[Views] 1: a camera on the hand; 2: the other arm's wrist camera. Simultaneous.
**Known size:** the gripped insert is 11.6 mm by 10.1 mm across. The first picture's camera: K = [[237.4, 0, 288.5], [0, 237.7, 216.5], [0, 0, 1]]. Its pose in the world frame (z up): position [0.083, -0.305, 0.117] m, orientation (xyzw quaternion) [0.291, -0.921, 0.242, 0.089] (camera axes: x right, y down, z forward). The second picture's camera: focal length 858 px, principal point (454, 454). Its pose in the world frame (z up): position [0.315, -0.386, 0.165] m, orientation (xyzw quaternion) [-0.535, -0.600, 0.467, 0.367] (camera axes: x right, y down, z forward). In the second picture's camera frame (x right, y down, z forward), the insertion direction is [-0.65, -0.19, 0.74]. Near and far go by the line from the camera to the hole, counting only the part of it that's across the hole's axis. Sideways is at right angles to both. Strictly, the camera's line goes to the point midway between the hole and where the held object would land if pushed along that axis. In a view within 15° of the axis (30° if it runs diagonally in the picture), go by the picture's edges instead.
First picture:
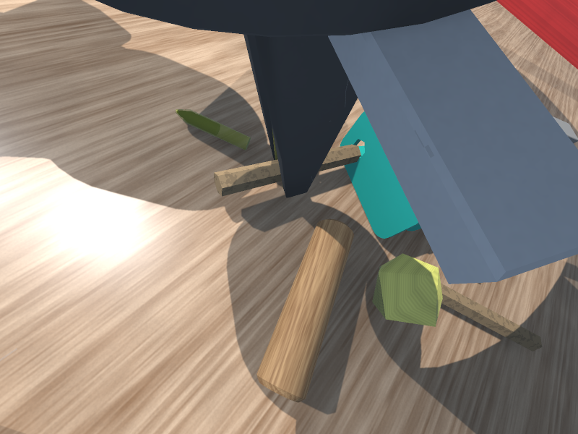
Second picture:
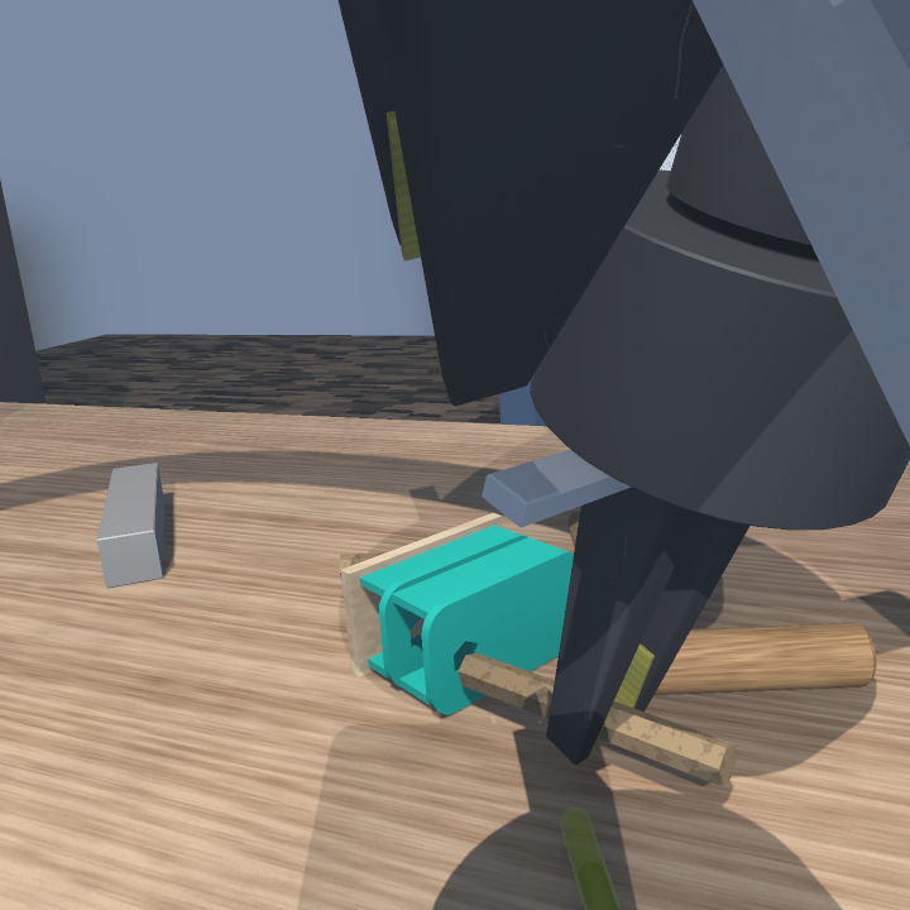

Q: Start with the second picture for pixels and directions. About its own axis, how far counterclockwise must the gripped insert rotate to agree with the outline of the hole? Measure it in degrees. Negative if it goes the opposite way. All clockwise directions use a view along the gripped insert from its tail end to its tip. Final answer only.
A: -11
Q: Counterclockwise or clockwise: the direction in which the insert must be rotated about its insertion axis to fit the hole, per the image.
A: clockwise
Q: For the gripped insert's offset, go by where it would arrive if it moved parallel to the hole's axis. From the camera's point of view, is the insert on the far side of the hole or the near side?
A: The far side
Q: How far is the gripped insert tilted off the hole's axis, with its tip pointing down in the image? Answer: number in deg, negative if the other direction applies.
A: 7
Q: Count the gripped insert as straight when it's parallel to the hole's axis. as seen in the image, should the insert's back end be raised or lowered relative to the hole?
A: it should be lowered.
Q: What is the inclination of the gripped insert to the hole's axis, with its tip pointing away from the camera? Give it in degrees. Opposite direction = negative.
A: -5
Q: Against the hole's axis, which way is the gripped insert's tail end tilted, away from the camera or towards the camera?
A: Away
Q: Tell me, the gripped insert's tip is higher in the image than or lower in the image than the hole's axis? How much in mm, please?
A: Lower, 2.8 mm
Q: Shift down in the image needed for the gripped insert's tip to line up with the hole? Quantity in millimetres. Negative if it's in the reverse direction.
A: -2.8
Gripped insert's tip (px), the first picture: (354, 153)
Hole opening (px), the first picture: (358, 148)
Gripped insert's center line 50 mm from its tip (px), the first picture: (288, 168)
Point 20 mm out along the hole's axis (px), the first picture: (332, 150)
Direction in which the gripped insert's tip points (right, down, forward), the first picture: [0.84, -0.29, 0.46]
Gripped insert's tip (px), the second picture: (469, 669)
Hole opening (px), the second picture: (466, 657)
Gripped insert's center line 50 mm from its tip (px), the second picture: (600, 717)
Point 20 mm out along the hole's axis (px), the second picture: (508, 680)
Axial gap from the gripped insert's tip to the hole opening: 0.9 mm
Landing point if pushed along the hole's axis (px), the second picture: (467, 668)
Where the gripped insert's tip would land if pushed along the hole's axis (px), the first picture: (355, 153)
